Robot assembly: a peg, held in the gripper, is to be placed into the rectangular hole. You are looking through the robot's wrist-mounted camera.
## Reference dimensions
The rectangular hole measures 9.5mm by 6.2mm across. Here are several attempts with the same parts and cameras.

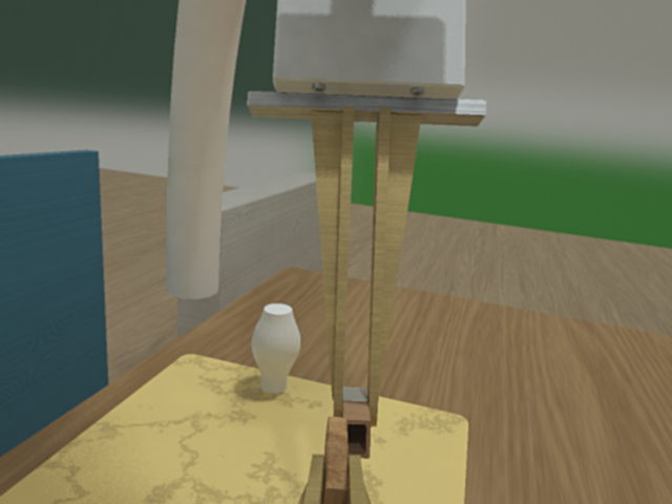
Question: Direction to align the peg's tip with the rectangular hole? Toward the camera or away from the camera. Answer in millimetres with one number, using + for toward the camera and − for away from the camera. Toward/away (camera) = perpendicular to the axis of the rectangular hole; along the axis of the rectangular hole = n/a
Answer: -4
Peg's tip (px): [335, 431]

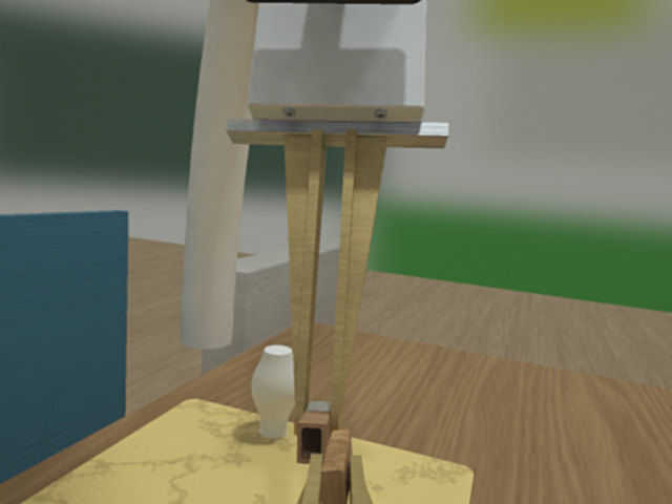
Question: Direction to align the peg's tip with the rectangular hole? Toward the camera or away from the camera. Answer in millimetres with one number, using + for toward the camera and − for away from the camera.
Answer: -3
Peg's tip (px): [342, 445]

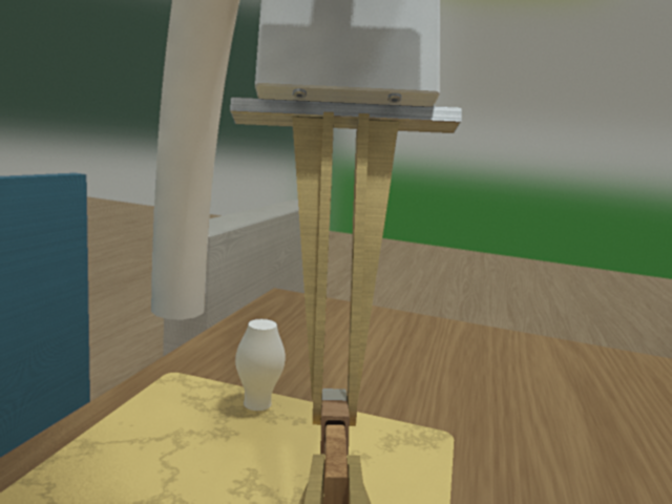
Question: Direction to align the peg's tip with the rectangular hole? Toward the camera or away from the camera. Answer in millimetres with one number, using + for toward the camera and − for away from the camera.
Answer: 0
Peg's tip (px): [335, 440]

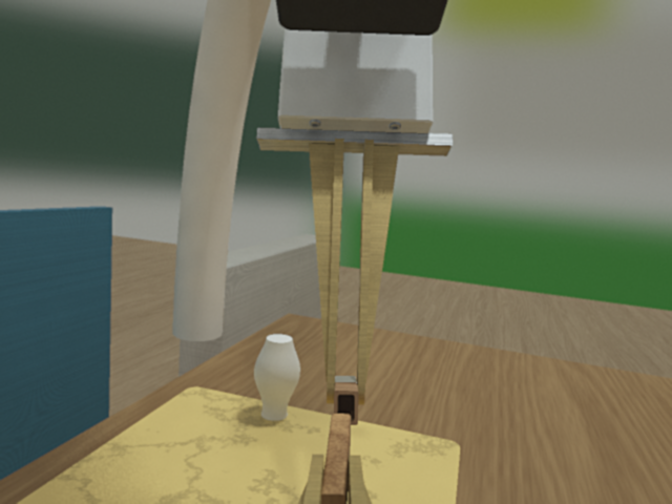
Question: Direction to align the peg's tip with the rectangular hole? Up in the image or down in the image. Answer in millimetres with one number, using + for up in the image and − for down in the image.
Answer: -1
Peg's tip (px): [341, 427]

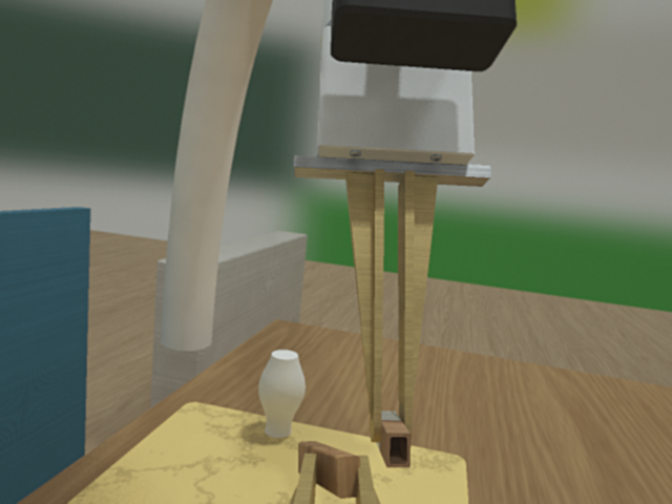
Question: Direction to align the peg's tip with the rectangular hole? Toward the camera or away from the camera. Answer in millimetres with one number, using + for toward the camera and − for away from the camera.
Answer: -17
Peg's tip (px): [307, 457]

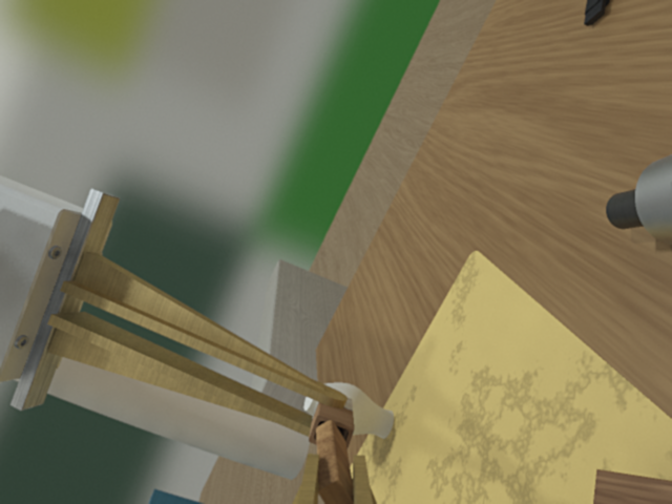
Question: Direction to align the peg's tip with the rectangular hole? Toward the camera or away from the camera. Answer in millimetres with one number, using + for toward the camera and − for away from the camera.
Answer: 0
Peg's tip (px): [331, 436]

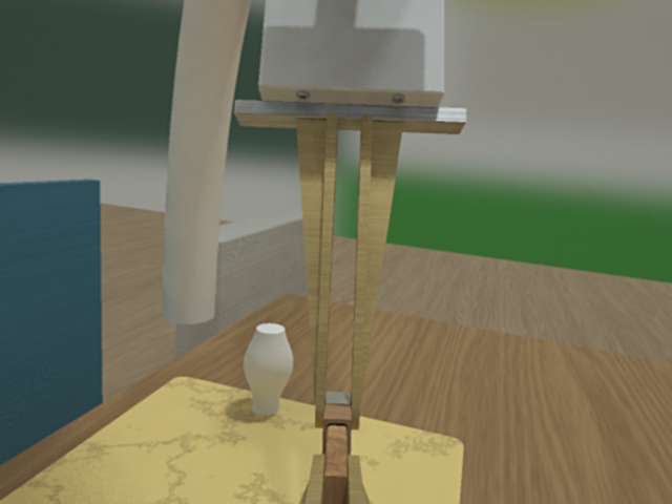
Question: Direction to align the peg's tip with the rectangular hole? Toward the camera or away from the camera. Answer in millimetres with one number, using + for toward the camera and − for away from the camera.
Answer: 0
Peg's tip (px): [336, 441]

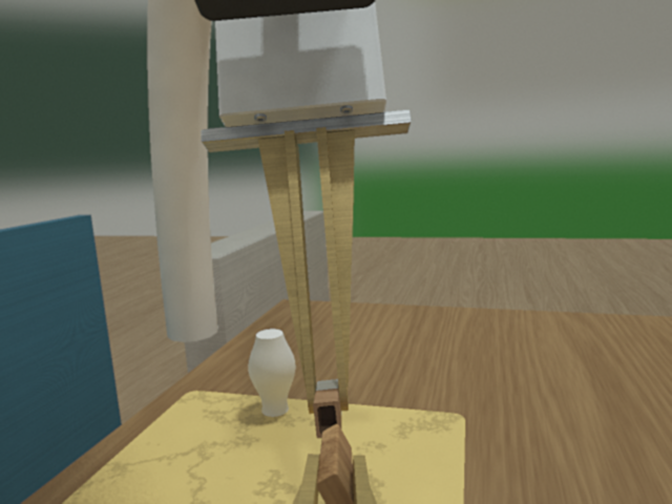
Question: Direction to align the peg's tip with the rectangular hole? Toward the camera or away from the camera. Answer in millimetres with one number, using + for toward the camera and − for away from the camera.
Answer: -1
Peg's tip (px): [337, 441]
